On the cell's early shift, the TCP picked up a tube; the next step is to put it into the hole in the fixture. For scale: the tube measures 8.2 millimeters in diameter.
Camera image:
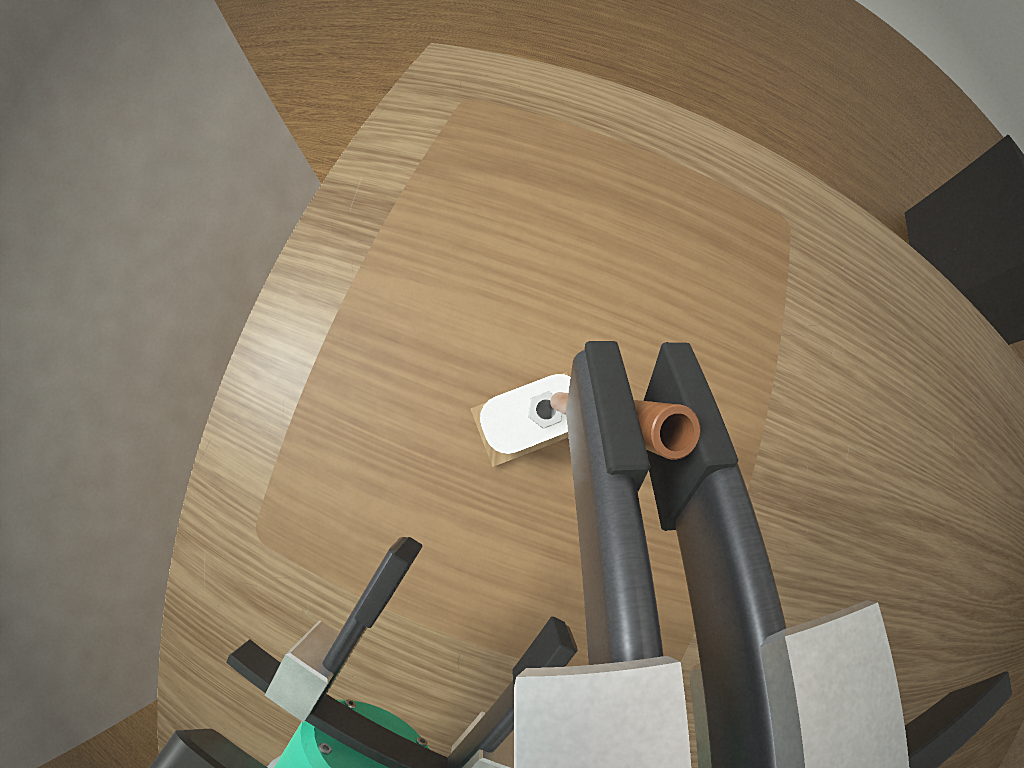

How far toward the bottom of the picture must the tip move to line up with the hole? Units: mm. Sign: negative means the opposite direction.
-0.1
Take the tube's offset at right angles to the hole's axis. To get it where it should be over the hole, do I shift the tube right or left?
left
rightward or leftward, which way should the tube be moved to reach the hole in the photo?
leftward
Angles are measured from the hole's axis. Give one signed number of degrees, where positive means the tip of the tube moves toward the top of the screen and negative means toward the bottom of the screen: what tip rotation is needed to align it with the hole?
-10
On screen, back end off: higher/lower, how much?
Lower, 10°
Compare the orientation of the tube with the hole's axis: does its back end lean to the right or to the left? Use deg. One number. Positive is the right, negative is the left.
1
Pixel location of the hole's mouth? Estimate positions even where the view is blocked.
(546, 409)
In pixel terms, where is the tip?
(559, 401)
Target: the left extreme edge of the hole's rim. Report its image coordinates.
(536, 409)
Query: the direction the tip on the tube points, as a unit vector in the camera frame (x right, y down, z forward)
[-0.03, 0.01, 1.00]
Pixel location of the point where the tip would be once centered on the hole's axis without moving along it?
(553, 401)
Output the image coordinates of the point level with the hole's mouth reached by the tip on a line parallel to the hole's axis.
(552, 409)
